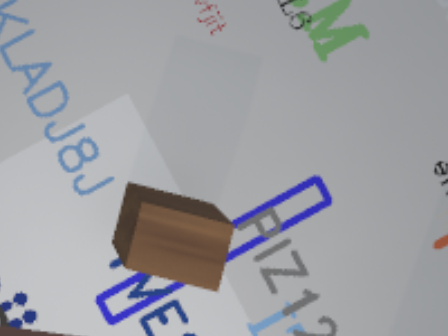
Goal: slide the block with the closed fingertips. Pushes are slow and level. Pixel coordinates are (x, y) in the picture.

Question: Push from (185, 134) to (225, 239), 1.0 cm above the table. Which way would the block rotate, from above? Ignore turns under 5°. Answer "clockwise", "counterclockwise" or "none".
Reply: clockwise
